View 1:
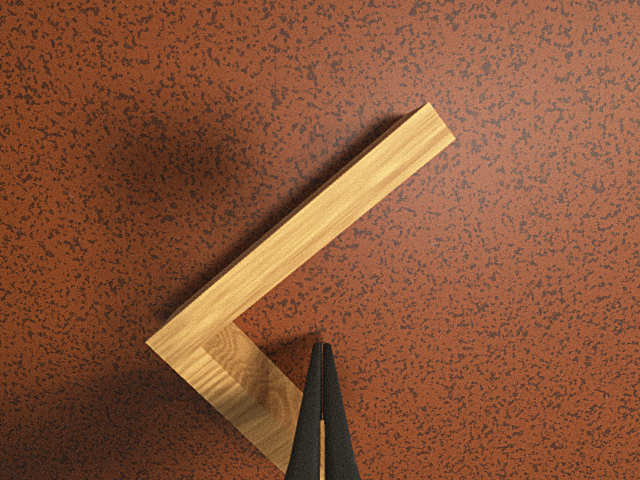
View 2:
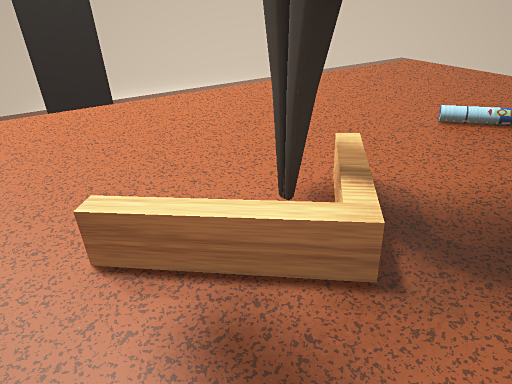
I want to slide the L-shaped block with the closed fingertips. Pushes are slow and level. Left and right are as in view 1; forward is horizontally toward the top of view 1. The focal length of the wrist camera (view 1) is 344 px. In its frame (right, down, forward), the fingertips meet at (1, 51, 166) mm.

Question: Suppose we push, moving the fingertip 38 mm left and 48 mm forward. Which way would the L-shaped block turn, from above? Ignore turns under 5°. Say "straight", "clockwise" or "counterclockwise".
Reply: straight

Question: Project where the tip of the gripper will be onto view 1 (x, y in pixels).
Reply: (237, 249)
